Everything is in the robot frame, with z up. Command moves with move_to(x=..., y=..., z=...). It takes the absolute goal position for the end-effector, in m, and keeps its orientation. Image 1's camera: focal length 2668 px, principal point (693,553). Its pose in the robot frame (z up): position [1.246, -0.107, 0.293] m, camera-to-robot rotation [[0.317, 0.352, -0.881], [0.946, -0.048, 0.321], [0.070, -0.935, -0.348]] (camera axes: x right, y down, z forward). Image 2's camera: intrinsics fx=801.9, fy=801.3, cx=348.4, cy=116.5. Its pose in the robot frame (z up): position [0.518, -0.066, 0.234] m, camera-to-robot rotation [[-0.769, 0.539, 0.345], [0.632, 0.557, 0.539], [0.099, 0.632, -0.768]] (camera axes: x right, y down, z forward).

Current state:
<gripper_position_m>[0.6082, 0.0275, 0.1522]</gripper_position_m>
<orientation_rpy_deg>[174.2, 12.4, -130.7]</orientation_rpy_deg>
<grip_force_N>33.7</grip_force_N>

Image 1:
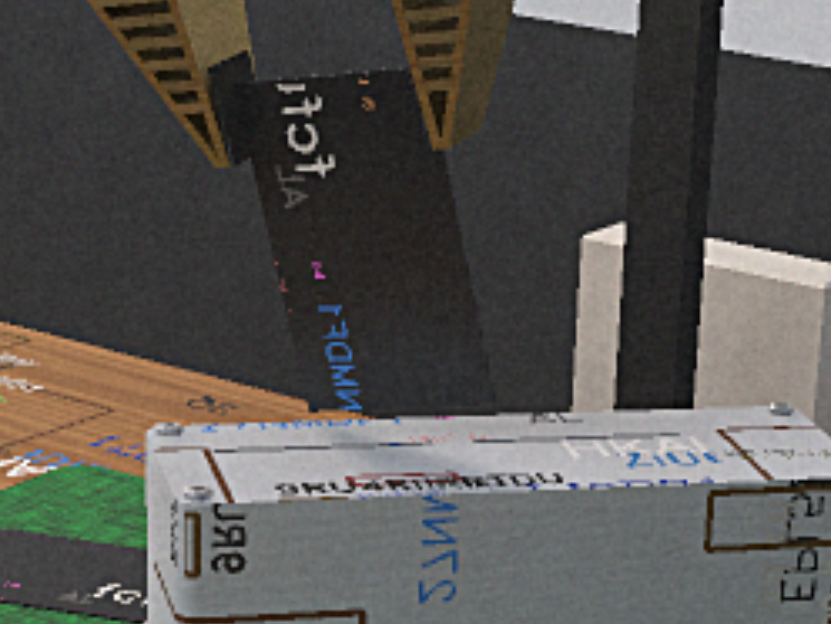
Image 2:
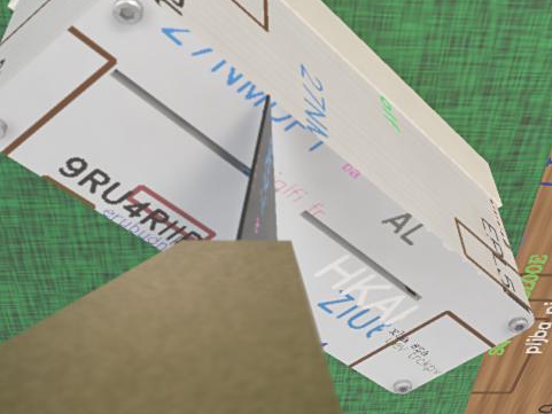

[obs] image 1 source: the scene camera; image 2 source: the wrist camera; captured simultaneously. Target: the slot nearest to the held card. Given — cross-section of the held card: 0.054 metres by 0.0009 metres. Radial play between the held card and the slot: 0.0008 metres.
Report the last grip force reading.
33.7 N
